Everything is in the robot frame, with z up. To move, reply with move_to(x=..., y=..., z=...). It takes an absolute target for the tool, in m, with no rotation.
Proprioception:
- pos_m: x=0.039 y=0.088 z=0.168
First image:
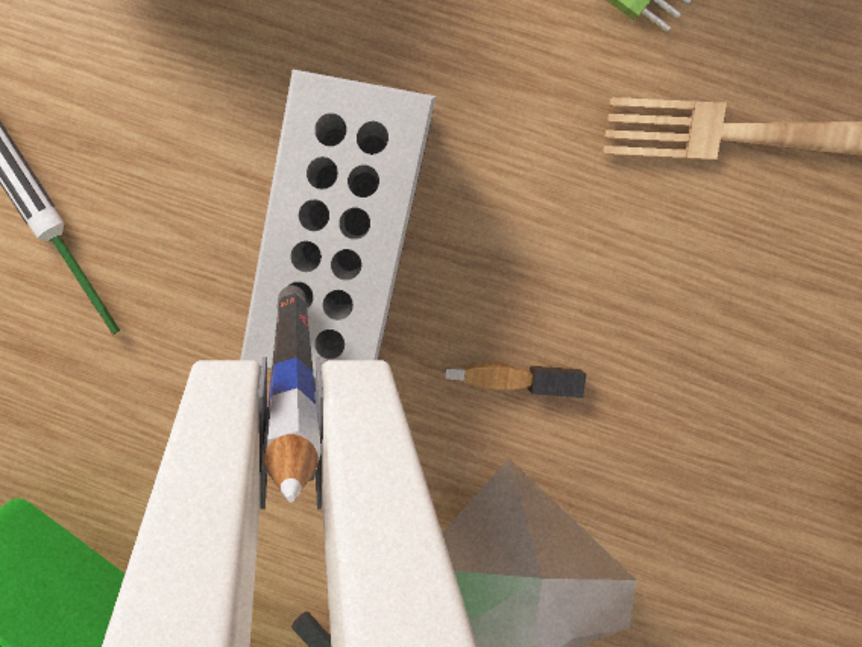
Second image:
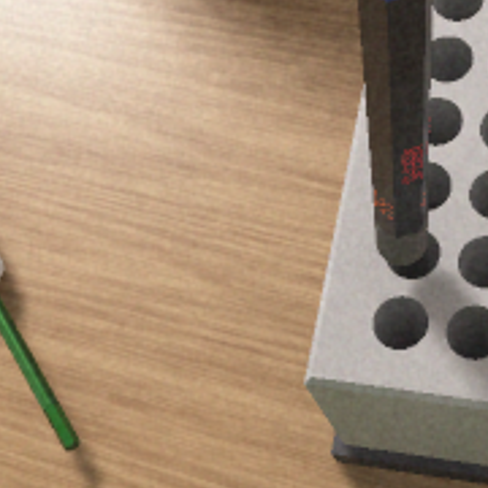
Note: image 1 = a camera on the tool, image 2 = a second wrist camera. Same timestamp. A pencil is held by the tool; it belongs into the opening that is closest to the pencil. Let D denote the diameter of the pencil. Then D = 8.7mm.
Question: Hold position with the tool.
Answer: move_to(x=0.039, y=0.088, z=0.168)
